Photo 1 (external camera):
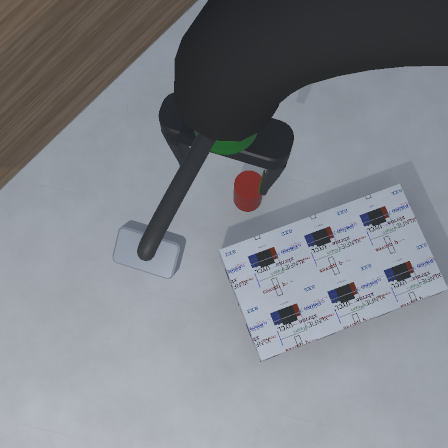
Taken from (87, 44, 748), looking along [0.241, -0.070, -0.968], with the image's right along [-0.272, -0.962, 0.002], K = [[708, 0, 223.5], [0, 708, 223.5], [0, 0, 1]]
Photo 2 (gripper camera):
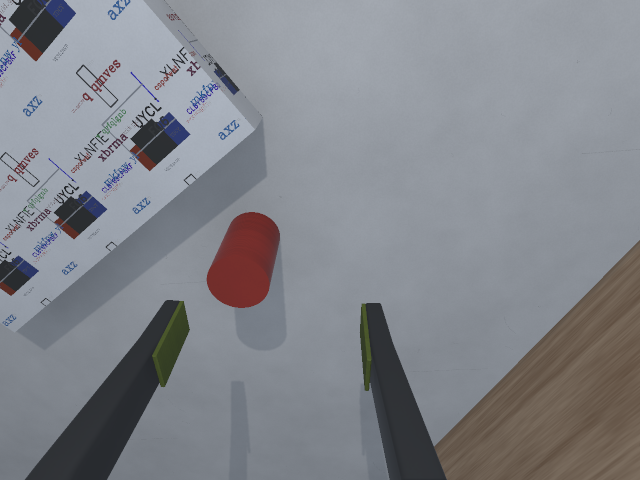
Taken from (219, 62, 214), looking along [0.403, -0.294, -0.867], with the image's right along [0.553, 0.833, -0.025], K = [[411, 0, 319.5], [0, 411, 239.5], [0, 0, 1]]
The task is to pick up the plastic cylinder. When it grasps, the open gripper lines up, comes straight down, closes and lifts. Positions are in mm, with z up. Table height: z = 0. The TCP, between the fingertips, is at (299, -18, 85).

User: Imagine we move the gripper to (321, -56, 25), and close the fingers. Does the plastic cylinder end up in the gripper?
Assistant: No
